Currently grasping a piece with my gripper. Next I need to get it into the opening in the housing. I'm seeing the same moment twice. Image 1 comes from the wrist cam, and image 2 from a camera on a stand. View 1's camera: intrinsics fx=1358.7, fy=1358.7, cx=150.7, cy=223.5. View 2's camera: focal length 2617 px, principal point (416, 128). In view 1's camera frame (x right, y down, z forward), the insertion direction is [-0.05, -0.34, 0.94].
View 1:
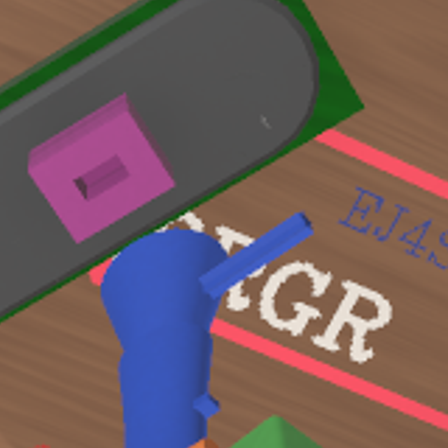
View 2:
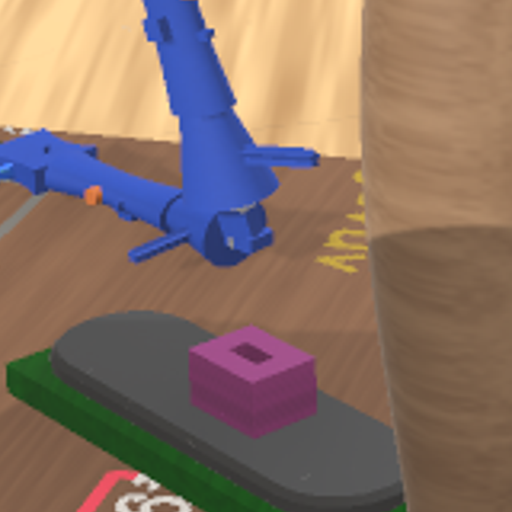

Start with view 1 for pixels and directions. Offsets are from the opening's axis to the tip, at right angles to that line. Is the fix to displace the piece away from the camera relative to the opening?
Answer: No
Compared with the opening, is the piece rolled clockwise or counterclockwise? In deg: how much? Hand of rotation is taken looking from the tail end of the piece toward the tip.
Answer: 9 degrees counterclockwise
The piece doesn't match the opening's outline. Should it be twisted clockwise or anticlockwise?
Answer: clockwise
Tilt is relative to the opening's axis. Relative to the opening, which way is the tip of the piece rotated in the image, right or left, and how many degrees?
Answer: Right, 4 degrees
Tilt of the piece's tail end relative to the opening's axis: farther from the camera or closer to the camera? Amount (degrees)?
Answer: 14 degrees farther
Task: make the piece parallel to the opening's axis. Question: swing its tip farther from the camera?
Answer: yes
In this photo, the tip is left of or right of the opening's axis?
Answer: right
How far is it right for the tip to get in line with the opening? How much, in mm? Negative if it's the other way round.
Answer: -5.5
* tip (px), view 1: (164, 246)
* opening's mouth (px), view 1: (101, 178)
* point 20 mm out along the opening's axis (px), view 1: (104, 245)
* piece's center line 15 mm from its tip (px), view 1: (165, 348)
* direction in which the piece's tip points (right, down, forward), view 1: [0.01, -0.56, 0.83]
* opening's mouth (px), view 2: (251, 353)
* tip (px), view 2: (244, 233)
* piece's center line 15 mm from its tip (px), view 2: (206, 116)
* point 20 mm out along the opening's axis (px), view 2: (245, 199)
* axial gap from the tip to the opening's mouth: 18.1 mm
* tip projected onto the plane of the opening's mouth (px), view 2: (249, 375)
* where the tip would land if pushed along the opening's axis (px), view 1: (155, 185)
